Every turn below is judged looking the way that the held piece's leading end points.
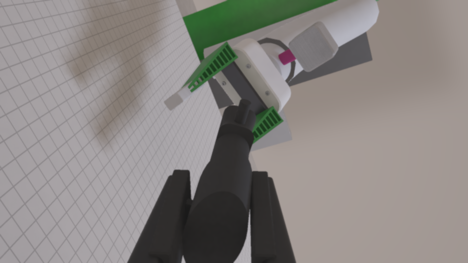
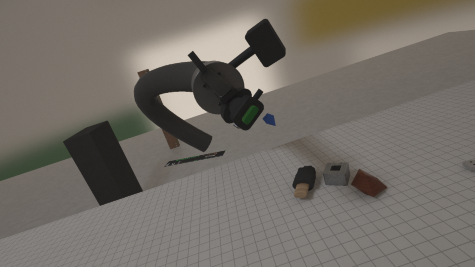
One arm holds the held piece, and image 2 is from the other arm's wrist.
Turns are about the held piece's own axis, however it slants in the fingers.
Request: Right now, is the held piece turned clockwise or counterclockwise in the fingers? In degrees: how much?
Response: 15° clockwise
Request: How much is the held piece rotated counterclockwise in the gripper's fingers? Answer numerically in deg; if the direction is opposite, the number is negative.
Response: -15
